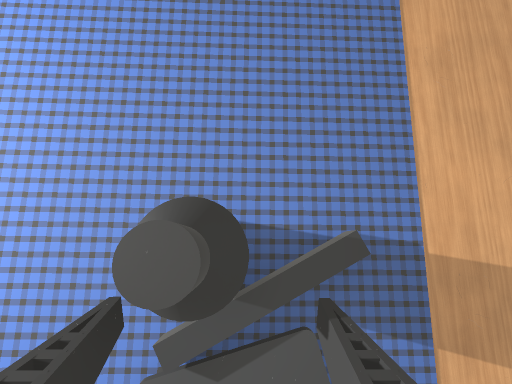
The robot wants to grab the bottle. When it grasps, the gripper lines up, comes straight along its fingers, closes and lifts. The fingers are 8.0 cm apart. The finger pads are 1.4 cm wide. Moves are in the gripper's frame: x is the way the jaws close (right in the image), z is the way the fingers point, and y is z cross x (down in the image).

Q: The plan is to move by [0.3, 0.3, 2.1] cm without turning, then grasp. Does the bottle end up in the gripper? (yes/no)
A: no

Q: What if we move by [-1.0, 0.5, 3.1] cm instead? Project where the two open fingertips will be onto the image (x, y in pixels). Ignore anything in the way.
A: [131, 280] and [284, 281]

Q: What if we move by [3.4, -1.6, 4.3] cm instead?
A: [216, 234] and [361, 236]

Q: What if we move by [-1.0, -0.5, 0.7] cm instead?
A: [105, 289] and [292, 291]

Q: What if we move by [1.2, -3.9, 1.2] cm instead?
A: [156, 211] and [347, 213]
